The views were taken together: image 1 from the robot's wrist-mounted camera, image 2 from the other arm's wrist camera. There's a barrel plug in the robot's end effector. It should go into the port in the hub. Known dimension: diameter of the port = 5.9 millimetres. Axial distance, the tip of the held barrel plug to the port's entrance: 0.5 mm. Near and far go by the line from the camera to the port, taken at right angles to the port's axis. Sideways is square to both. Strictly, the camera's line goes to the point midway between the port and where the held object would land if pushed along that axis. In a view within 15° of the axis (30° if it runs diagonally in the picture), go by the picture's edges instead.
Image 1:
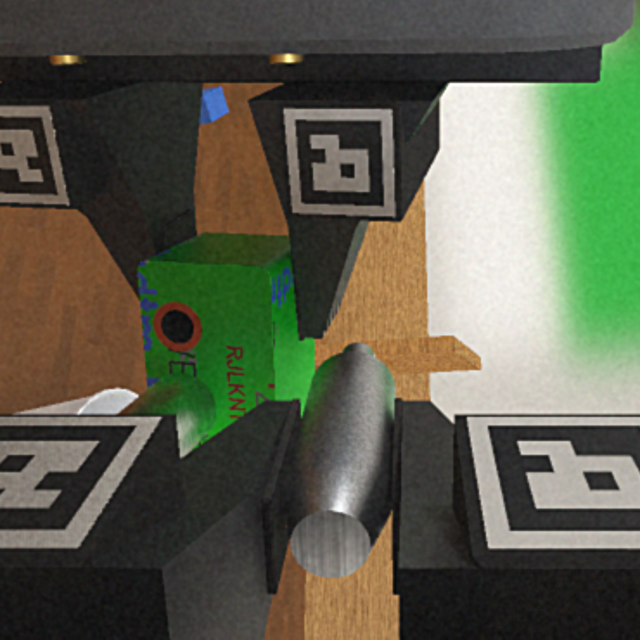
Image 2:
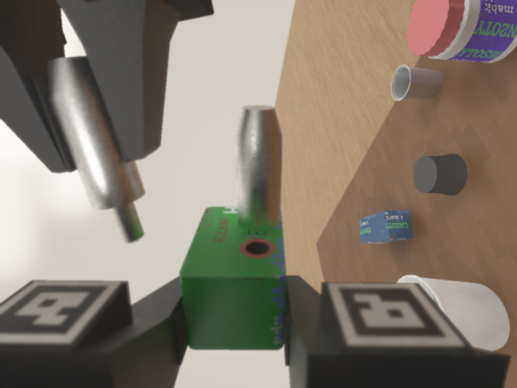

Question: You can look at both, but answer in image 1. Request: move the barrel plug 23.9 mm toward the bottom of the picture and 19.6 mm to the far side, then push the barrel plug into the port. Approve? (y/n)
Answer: No. That move goes the wrong way. Swing the barrel plug's tail end 9° toward the top of the picture and 5° to the far side, pivoting on its tip. Shift the barrel plug 23.9 mm toward the top of the picture and 19.6 mm to the far side. Then guide it straight in.
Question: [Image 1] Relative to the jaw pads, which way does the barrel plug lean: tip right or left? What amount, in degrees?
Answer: 0°
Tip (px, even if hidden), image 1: [358, 356]
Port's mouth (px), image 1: [177, 326]
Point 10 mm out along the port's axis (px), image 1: [145, 349]
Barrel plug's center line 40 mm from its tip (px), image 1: [332, 530]
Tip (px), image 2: [134, 239]
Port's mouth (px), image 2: [257, 248]
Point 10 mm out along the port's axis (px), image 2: [257, 211]
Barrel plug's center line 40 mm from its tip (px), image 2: [73, 70]
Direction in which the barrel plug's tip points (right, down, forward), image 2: [0.17, 0.92, 0.35]
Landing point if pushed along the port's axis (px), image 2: [134, 241]
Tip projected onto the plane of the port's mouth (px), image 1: [359, 355]
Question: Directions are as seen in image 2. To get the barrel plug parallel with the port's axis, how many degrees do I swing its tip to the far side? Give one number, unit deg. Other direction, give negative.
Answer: 5
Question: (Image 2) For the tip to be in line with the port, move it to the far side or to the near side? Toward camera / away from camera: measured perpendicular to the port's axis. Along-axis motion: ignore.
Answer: Near side
